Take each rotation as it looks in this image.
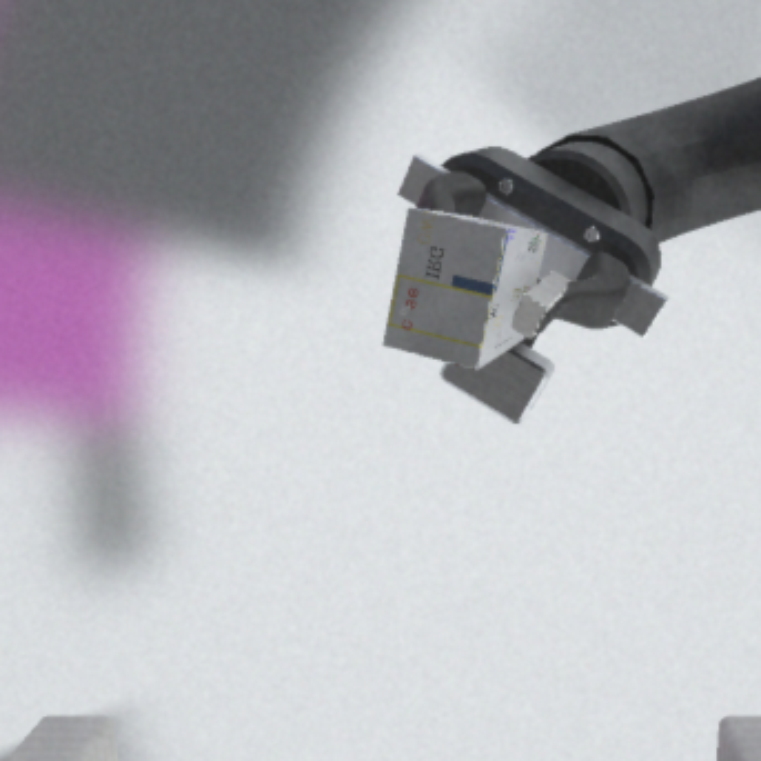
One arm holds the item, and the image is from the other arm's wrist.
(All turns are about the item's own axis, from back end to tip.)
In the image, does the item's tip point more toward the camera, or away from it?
Toward
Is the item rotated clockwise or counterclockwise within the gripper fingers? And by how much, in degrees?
Counterclockwise, 17°
